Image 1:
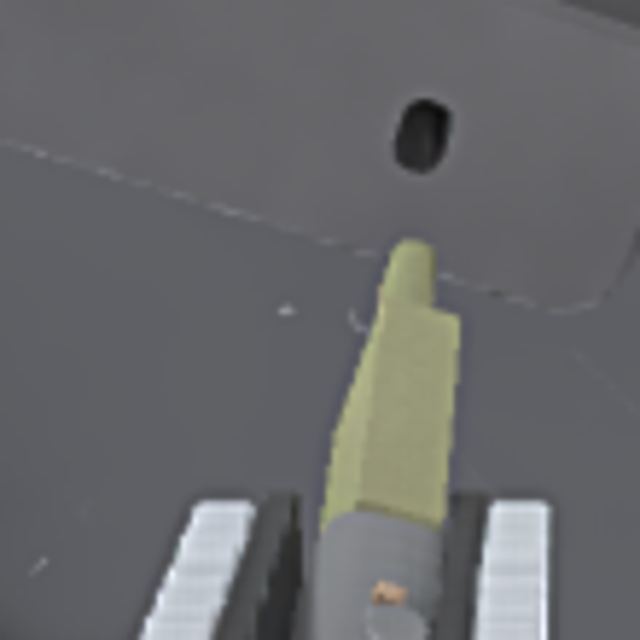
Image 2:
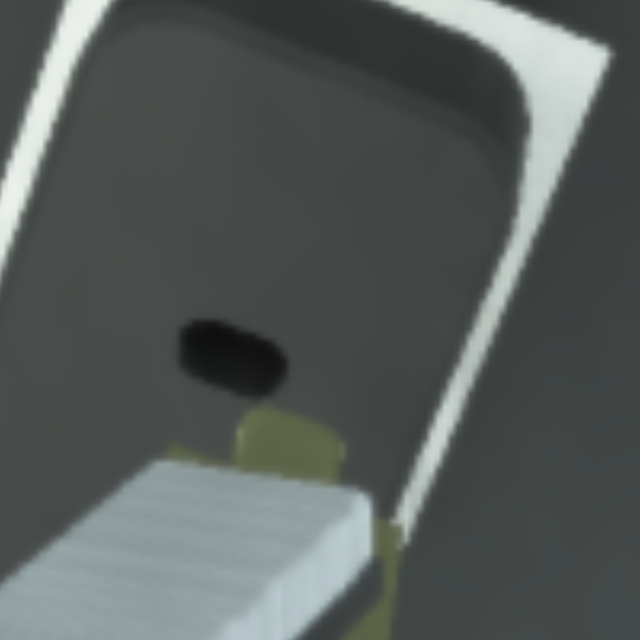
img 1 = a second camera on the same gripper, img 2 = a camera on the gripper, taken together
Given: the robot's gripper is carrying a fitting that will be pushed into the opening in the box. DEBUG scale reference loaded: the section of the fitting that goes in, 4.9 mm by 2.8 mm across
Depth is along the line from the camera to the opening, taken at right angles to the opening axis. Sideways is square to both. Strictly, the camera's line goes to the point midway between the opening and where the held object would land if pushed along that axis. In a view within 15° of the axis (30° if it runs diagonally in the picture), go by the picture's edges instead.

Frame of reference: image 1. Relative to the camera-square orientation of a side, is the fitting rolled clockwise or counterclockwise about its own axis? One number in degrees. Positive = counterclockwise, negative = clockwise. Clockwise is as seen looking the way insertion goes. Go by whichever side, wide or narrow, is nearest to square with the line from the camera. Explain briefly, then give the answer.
Across its tip, its midline runs from (388, 265) to (430, 277)
Square to the camera, that would run from (387, 268) to (431, 274)
So it's rolled about 11° clockwise
=> -11
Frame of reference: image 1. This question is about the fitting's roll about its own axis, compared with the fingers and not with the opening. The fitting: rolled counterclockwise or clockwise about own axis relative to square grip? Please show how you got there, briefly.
Across its tip, its midline runs from (388, 265) to (430, 277)
Square in the fingers, that would run from (387, 271) to (431, 271)
So it's rolled about 19° clockwise
=> Clockwise
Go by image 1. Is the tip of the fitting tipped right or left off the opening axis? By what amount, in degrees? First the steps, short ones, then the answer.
Tip at (409, 271)
30 mm back along its center line: (371, 588)
If it were straight, that would be at (354, 576)
The difference has a component of 18.3 px right
At about 19.12 px/mm, that's 18.3 / 19.12 = 1.0 mm
Its tail end leans asin(1.0 / 30) = 2° that way, so its tip points left
=> 2 deg left
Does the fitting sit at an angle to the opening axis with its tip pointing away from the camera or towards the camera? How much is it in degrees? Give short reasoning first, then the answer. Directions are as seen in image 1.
If it were straight, the fitting would be seen about 33° from end-on
It's seen about 34° from end-on
Its tail end leans 34 - 33 = 1° away from the camera, so its tip points towards the camera
=> 1 deg towards
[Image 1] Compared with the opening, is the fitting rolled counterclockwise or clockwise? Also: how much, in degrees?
0 deg
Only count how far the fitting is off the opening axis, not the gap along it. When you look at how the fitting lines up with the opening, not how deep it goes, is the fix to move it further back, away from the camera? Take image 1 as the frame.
No
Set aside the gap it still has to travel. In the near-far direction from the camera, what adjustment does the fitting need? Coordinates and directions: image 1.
Move it nearer the camera.
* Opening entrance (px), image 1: (422, 136)
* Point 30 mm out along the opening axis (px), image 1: (373, 401)
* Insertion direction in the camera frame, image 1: [0.03, -0.58, 0.81]
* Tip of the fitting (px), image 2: (290, 441)
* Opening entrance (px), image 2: (231, 359)
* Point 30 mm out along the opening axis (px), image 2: (143, 611)
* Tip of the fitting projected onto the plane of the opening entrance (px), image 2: (312, 365)
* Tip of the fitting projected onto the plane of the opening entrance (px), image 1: (424, 189)
